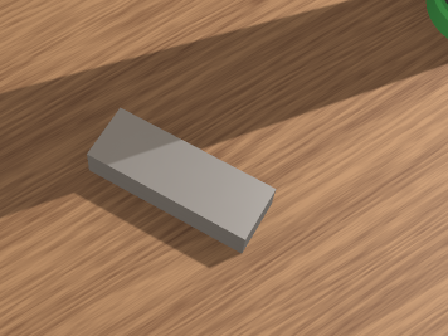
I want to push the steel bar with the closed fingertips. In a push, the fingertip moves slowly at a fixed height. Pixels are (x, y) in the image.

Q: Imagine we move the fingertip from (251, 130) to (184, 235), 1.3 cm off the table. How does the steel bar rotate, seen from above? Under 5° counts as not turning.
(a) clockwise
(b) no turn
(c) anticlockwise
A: a
